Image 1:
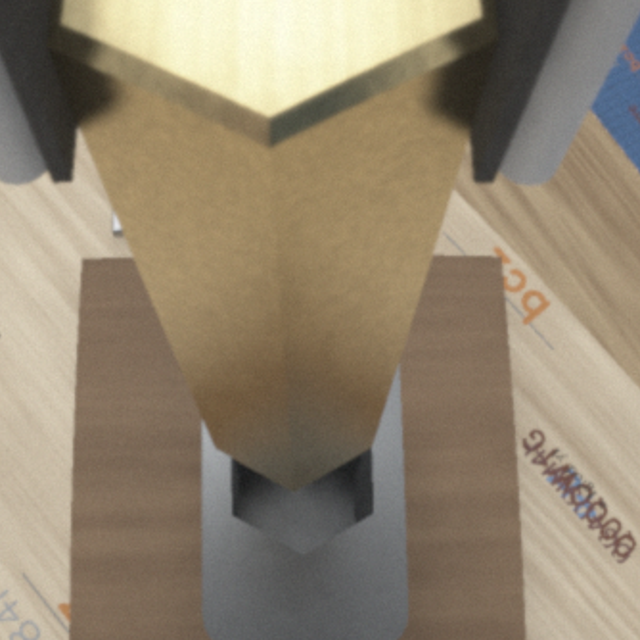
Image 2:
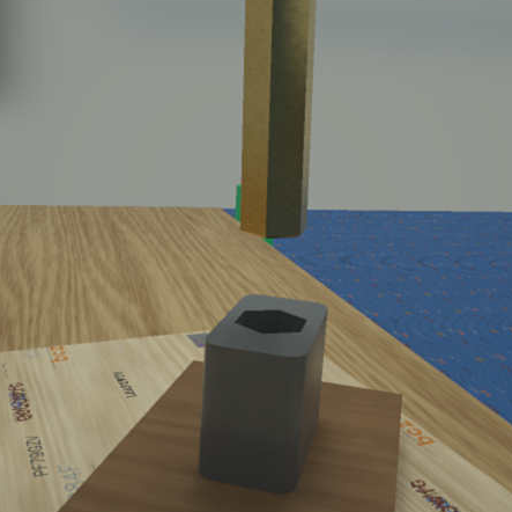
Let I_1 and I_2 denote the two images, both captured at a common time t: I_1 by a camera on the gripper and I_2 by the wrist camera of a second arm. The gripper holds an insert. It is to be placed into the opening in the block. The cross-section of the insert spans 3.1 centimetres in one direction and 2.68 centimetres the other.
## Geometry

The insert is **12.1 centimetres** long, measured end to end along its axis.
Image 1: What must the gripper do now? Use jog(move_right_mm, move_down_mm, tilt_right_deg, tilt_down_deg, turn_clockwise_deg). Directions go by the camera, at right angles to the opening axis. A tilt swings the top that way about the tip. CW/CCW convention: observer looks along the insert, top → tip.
jog(2.6, 3.9, 2, -2, -1)
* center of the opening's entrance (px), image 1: (302, 473)
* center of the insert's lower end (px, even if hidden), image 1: (293, 404)
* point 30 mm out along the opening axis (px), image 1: (306, 440)
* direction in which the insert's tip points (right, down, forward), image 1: [0.00, 0.17, 0.99]
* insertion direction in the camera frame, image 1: [-0.03, 0.20, 0.98]
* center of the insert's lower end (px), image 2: (273, 231)
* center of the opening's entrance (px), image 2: (271, 321)
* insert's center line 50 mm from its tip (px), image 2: (277, 118)
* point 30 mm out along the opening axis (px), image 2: (276, 255)
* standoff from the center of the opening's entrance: 39.7 mm
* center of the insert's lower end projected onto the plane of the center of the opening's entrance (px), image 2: (267, 317)
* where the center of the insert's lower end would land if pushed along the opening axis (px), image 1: (289, 455)
